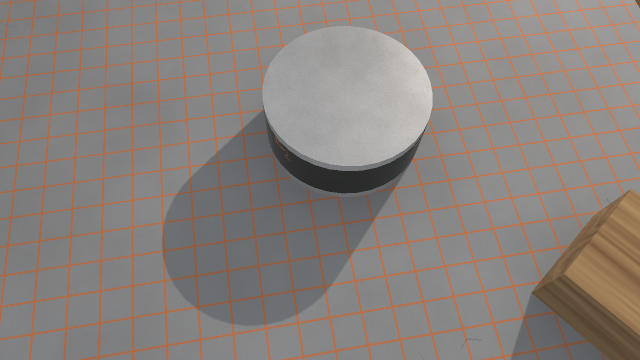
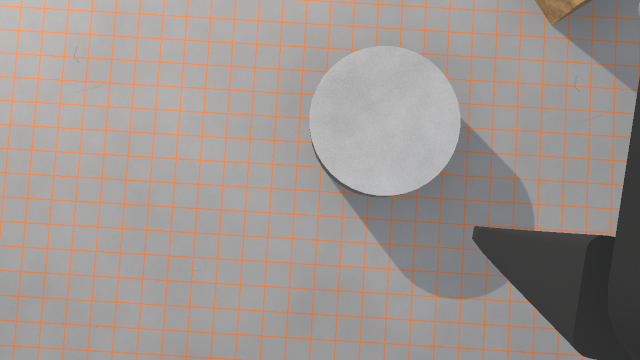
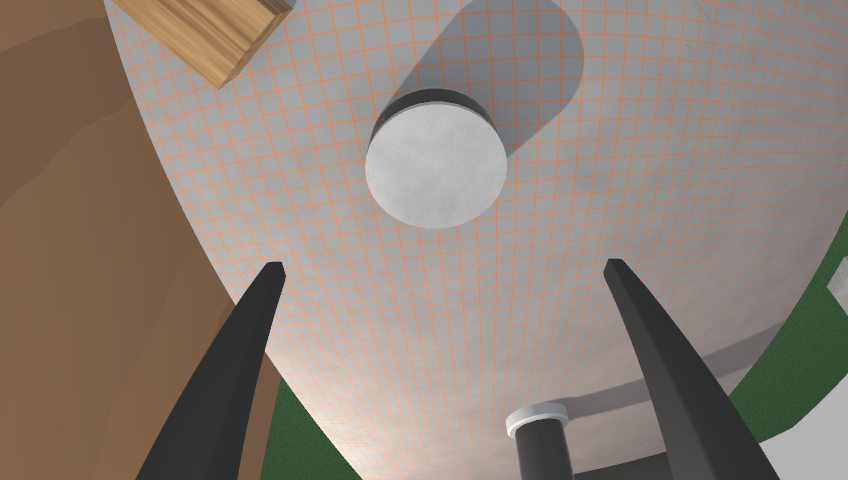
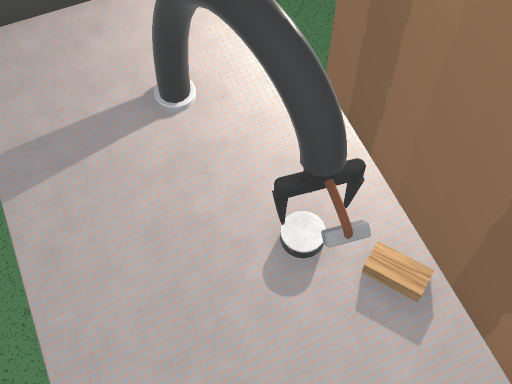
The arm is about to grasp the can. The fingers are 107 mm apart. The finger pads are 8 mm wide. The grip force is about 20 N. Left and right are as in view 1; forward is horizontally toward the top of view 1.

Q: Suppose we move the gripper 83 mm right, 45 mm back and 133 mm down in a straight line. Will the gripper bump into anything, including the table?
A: Yes
